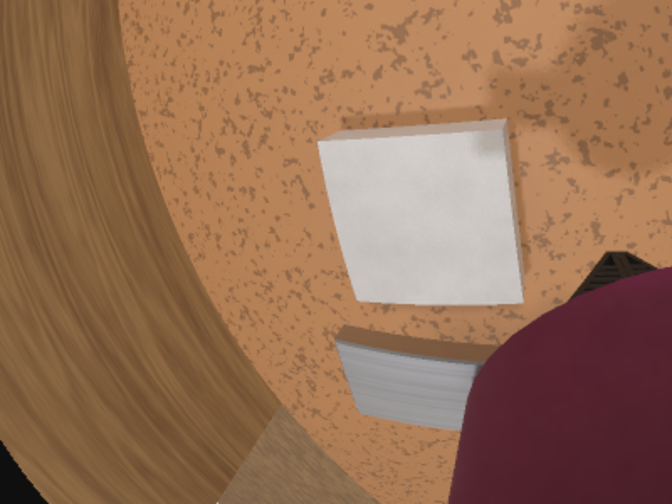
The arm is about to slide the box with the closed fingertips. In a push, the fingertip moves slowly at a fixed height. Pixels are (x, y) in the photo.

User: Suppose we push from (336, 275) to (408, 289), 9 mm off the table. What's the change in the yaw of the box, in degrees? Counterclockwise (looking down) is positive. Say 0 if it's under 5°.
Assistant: 25
